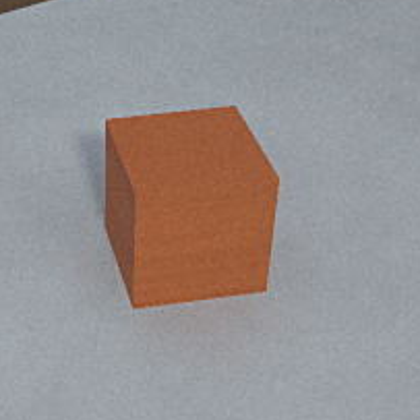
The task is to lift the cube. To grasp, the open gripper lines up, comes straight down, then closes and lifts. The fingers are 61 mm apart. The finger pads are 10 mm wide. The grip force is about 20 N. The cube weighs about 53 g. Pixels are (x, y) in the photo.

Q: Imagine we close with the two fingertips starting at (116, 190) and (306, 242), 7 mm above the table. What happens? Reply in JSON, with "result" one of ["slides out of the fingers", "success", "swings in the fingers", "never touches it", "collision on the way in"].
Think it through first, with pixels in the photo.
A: Way in: clear.
The fingers overlap it by 32 mm from their tips.
They meet a corner or a slope.
That's too steep for friction to hold.
Answer: {"result": "slides out of the fingers"}
